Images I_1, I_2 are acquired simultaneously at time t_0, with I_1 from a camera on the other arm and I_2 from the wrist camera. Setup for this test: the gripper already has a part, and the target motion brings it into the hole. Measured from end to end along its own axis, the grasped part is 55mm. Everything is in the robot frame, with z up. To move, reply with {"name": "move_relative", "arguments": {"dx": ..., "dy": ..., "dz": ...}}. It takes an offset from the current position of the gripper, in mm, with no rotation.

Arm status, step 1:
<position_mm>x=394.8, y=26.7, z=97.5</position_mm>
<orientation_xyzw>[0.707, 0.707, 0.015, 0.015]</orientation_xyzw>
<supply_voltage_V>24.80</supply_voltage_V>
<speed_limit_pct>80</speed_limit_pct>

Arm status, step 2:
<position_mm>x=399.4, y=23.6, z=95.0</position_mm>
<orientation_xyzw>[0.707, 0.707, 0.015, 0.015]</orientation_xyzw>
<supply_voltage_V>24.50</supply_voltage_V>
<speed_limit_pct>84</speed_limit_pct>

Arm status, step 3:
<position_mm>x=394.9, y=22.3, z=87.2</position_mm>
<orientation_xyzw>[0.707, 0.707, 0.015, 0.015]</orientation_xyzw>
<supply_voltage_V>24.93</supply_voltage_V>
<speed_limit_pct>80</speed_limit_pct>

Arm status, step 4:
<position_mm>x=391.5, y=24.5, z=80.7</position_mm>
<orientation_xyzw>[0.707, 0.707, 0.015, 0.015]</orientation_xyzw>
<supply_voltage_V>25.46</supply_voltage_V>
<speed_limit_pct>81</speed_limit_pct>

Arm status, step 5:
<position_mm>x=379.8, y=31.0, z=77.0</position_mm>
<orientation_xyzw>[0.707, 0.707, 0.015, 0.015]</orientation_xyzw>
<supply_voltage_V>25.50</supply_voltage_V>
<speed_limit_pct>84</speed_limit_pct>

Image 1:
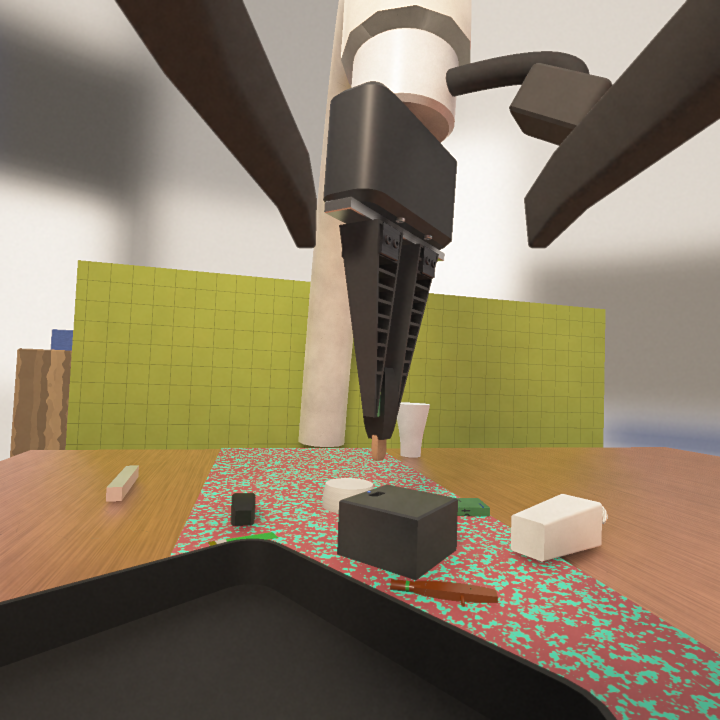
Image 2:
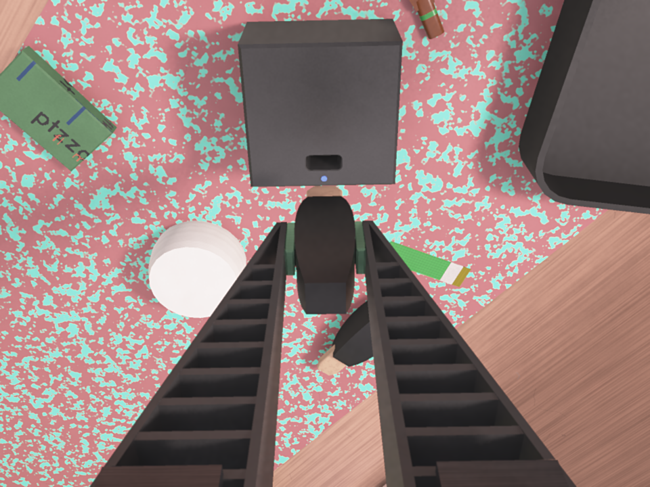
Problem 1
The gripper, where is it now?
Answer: x=379.8, y=31.0, z=77.0

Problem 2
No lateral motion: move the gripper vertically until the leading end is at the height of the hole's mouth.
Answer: {"name": "move_relative", "arguments": {"dx": 0.0, "dy": 0.0, "dz": -20.2}}
